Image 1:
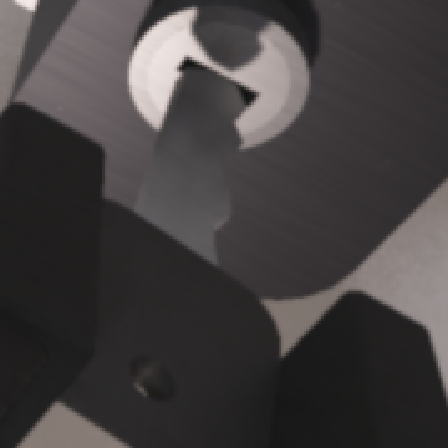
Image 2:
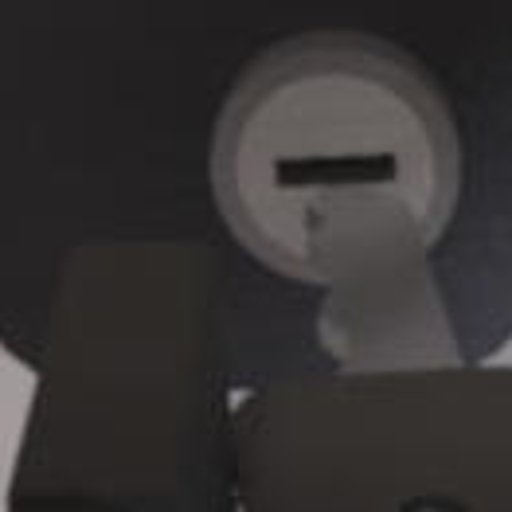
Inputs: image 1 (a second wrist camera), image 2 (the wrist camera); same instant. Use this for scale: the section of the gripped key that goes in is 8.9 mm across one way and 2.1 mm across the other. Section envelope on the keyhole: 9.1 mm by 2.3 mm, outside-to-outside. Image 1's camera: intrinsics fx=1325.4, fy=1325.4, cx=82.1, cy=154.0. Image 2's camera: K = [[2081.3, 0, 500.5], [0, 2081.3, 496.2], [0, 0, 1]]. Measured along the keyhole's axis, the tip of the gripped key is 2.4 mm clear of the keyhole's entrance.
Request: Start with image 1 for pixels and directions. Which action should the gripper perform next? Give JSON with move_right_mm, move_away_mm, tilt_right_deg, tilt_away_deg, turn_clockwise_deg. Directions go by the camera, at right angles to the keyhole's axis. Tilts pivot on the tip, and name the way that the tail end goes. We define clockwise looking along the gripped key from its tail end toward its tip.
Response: {"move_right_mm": -0.2, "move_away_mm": 1.4, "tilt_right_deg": 5, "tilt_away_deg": 7, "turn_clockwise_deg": -3}
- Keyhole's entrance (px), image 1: (218, 81)
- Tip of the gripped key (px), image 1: (219, 84)
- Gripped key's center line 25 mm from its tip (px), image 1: (184, 222)
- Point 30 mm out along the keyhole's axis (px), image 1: (202, 284)
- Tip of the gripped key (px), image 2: (342, 197)
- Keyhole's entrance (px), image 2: (335, 170)
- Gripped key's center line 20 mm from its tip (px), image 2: (375, 318)
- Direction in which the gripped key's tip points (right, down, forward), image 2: [-0.17, -0.52, 0.83]
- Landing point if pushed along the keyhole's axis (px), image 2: (343, 186)
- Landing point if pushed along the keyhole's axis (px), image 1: (220, 71)
